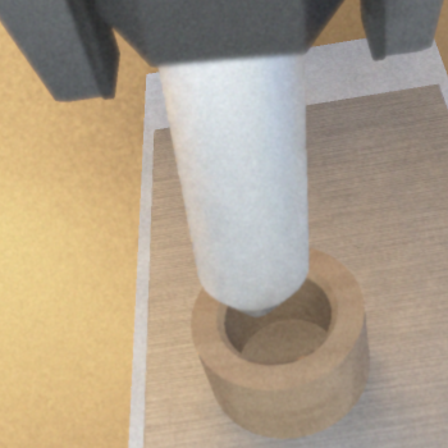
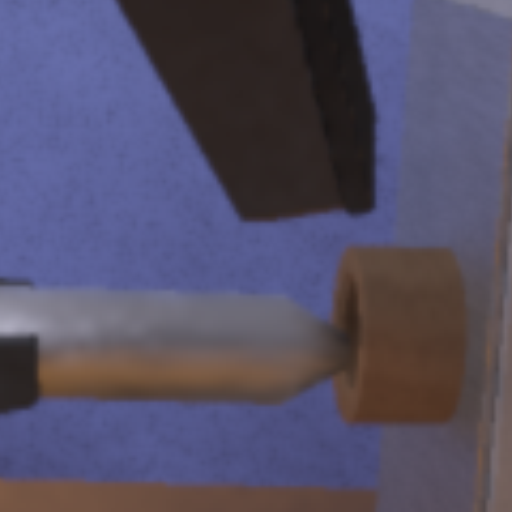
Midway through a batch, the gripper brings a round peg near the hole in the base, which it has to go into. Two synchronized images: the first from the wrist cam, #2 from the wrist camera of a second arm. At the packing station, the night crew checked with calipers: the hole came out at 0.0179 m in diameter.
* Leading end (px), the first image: (257, 303)
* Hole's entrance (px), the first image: (276, 312)
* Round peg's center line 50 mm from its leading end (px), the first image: (230, 54)
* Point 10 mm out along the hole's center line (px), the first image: (267, 274)
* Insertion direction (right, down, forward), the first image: [0.13, 0.66, 0.74]
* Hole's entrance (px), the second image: (347, 334)
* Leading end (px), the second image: (347, 352)
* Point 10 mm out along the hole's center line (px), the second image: (285, 334)
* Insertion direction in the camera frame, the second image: [0.95, -0.01, 0.32]
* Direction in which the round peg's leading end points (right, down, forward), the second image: [0.97, 0.02, 0.24]
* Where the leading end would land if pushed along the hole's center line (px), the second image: (349, 352)
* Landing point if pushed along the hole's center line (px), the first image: (257, 304)
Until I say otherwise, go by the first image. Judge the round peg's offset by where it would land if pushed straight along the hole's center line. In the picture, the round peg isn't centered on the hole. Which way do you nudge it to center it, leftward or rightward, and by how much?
Rightward, 3 mm
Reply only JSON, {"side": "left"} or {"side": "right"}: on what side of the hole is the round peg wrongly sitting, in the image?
{"side": "left"}
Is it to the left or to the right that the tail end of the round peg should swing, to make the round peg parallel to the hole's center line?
Left
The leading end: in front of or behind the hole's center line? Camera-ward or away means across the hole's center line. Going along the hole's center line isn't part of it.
Behind
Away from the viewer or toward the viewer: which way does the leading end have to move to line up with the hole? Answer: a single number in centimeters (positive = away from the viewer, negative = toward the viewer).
-0.3
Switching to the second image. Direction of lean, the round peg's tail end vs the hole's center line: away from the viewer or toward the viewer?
Away
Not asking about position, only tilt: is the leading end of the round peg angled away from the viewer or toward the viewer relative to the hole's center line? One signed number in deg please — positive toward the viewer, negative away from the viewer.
5
